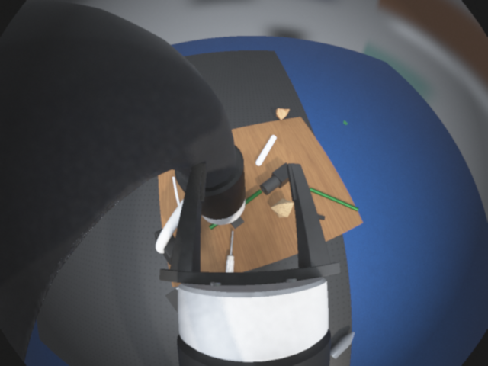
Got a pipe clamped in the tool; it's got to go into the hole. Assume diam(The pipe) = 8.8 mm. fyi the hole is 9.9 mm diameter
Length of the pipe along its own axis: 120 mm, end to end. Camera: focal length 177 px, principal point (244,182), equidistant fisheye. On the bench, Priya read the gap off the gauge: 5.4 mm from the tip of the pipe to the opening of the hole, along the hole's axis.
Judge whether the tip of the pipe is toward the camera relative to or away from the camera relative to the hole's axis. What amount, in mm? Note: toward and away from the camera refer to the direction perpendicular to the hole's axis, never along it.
Hard to tell from this view: probably between 15 mm toward and 8 mm away. I'd look again from closer, or from another side.
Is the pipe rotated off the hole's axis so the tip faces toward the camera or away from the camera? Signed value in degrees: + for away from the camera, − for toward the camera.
0.0
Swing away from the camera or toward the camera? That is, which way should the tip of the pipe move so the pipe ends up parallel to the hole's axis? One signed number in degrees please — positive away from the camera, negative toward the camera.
0.0
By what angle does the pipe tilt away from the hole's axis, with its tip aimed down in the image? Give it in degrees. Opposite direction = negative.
0.0
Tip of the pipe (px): (260,191)
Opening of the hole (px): (263,190)
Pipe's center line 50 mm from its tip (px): (240,206)
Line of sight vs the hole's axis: 69.4°
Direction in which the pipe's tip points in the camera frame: [0.79, -0.55, 0.29]
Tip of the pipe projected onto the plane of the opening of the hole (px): (262,189)
